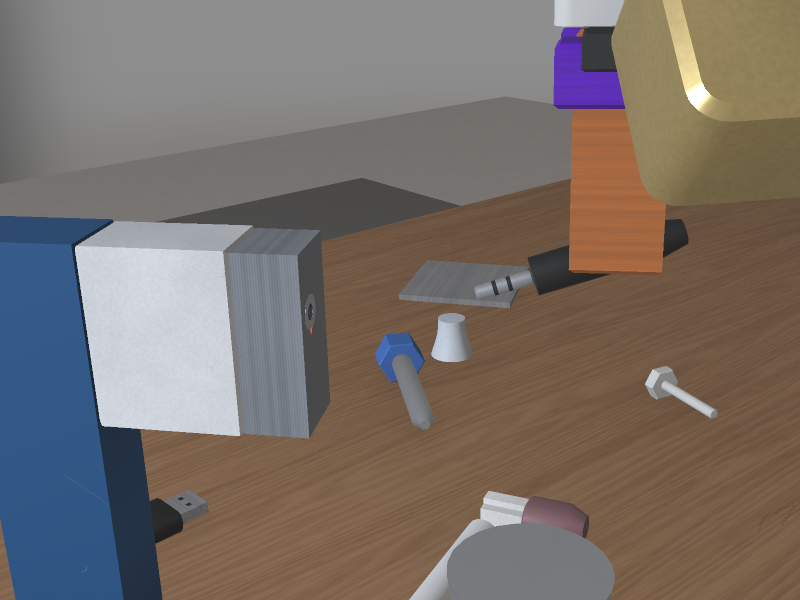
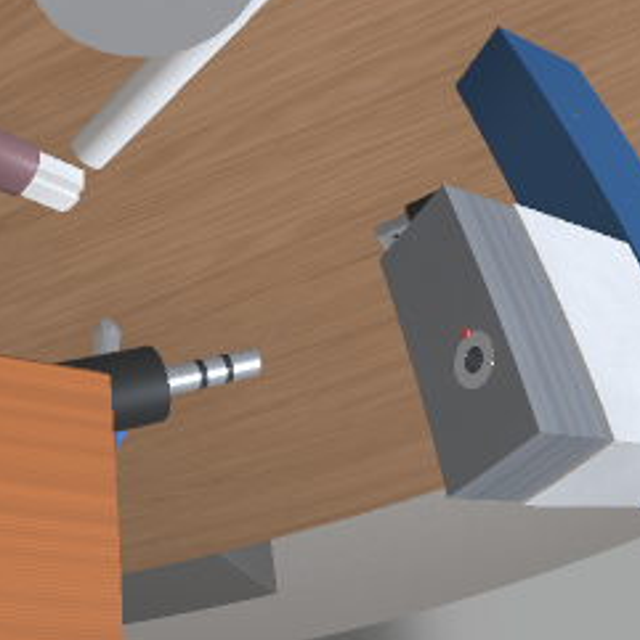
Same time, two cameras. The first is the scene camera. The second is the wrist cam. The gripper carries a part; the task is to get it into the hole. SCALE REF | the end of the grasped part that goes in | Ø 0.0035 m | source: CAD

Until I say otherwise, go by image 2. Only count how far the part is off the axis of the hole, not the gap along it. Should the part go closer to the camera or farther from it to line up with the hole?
Farther
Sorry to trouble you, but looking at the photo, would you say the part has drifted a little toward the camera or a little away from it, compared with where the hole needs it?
toward
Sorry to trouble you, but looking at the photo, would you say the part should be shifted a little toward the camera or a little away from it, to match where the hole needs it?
away
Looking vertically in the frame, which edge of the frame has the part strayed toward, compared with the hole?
The bottom edge
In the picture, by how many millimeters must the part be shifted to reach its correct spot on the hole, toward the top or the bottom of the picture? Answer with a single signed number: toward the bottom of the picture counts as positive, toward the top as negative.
-5.3 mm
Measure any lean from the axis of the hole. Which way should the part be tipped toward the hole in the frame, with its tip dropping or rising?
dropping
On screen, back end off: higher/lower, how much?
Lower, 20°
